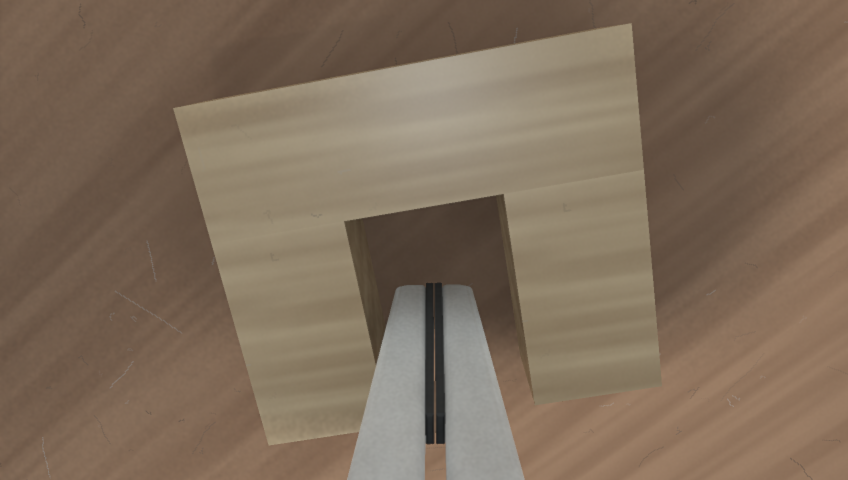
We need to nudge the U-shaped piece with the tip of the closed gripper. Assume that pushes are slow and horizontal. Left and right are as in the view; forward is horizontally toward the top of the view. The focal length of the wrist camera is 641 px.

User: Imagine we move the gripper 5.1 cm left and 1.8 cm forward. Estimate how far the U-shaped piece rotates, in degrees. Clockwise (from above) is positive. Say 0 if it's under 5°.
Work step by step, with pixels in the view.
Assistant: The push goes from (434, 296) to (200, 218).
In the view, it goes mostly left.
The center of mass is at (428, 220). Projected to the push's height, it's at (428, 215).
The push's line passes below the center of mass.
Pushing left, below the center of mass, turns it clockwise.
Answer: 39

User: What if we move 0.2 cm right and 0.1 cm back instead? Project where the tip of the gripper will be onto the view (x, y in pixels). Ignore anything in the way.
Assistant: (443, 299)
